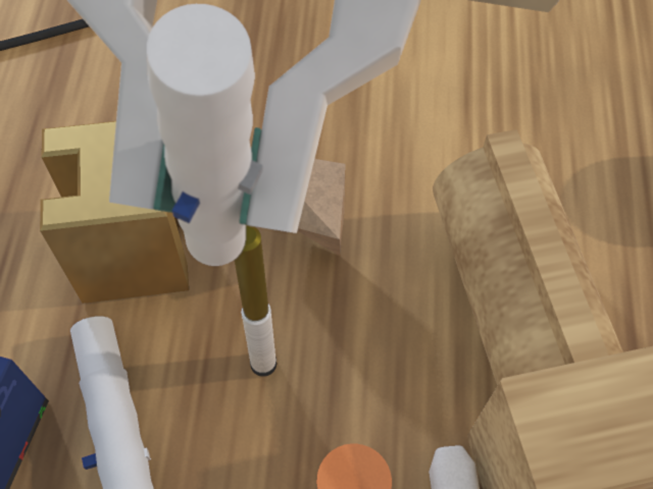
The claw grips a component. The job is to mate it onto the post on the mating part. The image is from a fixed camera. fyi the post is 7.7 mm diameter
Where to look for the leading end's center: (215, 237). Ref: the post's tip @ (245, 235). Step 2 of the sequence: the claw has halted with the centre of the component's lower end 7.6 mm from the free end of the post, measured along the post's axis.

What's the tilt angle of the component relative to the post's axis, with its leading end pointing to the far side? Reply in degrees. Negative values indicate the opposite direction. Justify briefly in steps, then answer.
If it were straight, the component would be seen about 29° from end-on
It's seen about 18° from end-on
Its top leans 29 - 18 = 11° to the near side, so its leading end points to the far side
Answer: +11
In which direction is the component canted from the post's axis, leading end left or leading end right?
left
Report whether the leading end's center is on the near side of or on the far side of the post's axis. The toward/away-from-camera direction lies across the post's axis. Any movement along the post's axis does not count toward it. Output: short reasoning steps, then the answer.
Leading end at (215, 237), post at (245, 235)
Gap along the axis ≈ 7.6 mm
Pushed straight on, it lands at (218, 252)
Its miss has a component of 12.5 px to the near side
Scale that way ≈ 3.54 px/mm
Offset = 12.5 / 3.54 = 3.5 mm
Answer: near side
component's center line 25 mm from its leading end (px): (212, 201)
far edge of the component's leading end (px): (211, 210)
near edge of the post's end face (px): (247, 244)
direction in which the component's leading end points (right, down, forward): [-0.10, 0.29, 0.95]
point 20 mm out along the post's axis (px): (239, 192)
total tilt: 12 deg
